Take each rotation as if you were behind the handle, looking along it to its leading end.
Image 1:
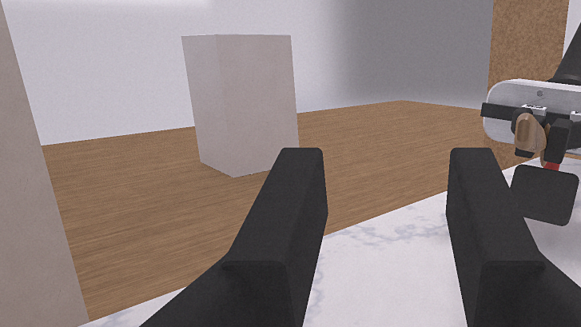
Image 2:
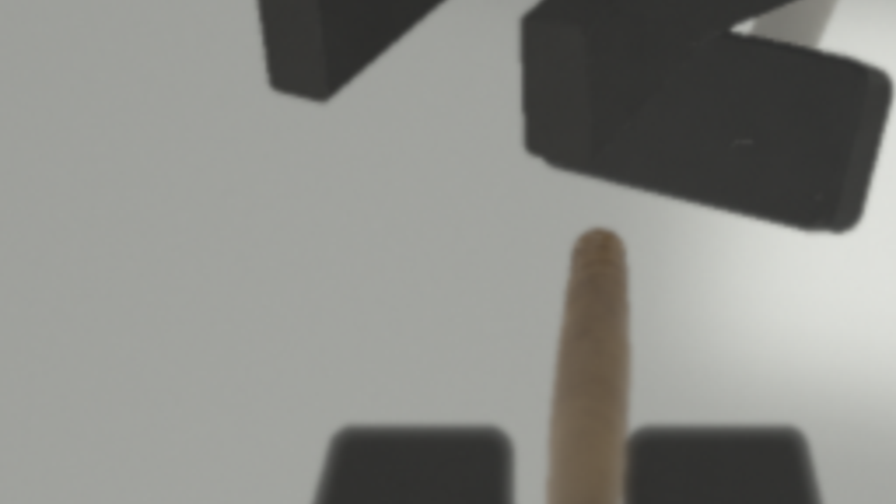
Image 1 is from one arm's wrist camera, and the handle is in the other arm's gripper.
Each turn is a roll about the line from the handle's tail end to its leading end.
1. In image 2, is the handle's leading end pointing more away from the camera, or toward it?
Away
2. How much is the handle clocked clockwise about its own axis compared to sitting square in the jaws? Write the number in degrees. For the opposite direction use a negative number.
6
